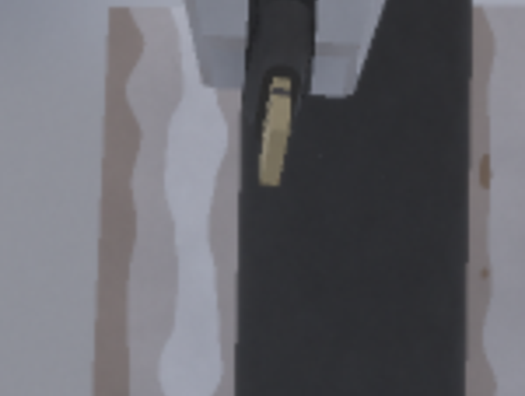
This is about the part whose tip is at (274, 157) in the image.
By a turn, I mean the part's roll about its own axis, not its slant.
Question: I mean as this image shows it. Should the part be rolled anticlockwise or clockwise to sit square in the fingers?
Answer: anticlockwise
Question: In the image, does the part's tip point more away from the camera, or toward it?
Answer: toward
